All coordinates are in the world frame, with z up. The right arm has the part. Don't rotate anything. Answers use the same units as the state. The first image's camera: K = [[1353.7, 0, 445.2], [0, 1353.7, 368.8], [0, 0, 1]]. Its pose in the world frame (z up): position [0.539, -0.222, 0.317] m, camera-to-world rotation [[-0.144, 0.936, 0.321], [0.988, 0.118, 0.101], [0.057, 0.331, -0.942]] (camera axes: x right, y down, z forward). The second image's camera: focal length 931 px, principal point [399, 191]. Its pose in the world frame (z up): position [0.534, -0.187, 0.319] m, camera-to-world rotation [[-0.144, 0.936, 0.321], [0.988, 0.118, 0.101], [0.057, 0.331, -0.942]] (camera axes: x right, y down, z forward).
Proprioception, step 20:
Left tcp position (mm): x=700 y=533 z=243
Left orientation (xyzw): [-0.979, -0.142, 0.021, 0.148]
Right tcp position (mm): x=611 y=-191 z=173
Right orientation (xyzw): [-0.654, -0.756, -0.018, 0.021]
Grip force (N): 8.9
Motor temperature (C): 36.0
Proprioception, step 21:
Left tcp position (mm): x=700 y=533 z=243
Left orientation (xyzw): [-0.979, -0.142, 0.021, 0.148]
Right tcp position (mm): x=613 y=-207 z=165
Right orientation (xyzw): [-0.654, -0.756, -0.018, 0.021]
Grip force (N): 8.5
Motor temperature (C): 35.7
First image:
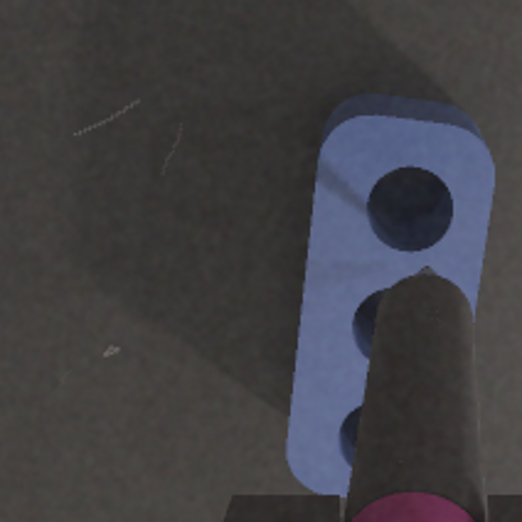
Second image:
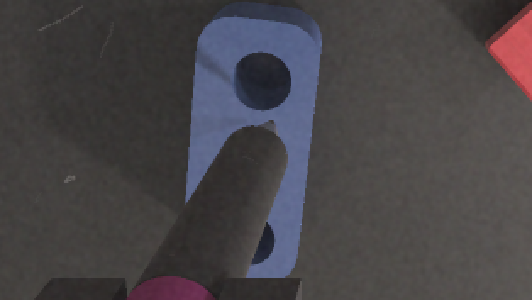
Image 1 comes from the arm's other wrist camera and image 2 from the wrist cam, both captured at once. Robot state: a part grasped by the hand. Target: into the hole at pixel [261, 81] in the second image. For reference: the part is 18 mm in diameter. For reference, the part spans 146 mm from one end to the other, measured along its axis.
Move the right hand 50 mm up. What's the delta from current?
x=0 y=0 z=50
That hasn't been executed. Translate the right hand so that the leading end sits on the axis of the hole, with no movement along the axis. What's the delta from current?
x=-11 y=-5 z=0
